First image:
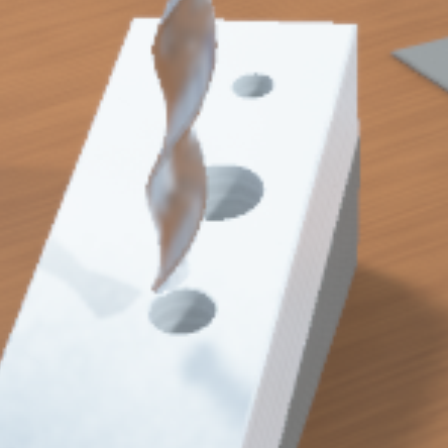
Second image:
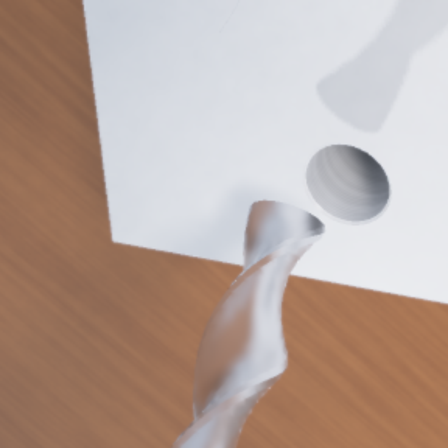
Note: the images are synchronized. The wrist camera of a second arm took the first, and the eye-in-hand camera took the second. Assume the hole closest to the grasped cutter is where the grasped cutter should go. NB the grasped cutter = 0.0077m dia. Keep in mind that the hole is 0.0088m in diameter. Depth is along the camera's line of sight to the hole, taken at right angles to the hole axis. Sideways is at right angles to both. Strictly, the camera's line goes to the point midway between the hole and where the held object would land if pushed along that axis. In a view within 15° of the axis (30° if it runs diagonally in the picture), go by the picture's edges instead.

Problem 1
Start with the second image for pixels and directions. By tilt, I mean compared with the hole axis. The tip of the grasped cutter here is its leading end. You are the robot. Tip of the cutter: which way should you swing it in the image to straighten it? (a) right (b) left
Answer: a
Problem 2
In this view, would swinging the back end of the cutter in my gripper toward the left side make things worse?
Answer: No
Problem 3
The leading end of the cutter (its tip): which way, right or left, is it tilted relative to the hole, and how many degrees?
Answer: Left, 11°
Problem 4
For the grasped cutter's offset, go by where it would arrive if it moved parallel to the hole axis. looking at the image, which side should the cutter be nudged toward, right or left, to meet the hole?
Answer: right
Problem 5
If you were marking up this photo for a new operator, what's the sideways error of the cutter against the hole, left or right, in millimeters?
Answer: Left, 3 mm
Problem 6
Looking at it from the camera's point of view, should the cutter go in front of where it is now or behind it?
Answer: front
